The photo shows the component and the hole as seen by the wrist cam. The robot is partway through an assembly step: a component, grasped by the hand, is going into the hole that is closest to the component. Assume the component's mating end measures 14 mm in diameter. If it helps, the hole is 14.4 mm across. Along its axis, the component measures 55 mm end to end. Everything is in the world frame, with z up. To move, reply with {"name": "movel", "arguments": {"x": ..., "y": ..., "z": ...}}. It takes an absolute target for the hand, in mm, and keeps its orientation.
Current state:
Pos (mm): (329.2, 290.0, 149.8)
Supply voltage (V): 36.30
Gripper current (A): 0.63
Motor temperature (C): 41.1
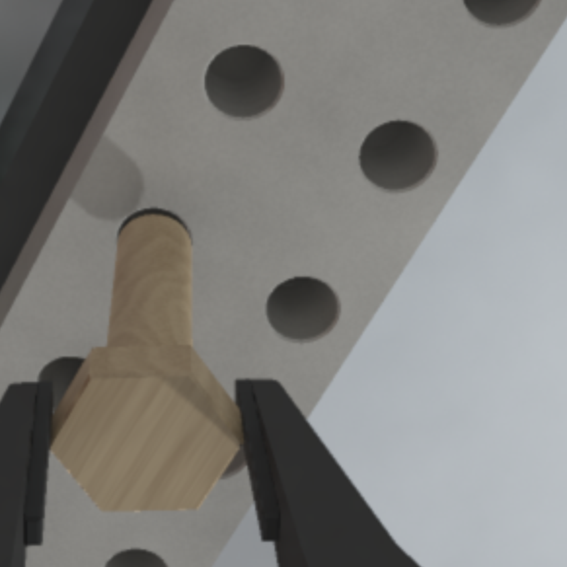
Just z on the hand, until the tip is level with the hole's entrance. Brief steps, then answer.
Now at (329.2, 290.0, 149.8)
Move by (0.0, 0.0, -7.8)
x: 329.2 + 0.0 = 329.2
y: 290.0 + 0.0 = 290.0
z: 149.8 - 7.8 = 142.0
So: {"name": "movel", "arguments": {"x": 329.2, "y": 290.0, "z": 142.0}}
